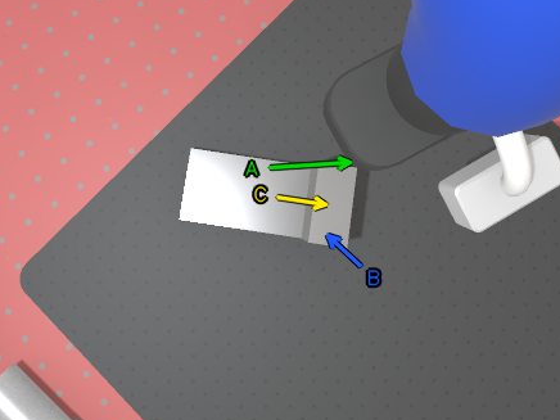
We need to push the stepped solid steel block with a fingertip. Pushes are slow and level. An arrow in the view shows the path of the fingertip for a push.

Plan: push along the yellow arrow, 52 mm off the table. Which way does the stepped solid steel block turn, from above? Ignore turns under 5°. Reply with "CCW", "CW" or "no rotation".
no rotation

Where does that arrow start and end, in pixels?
From (278, 197) to (325, 204)
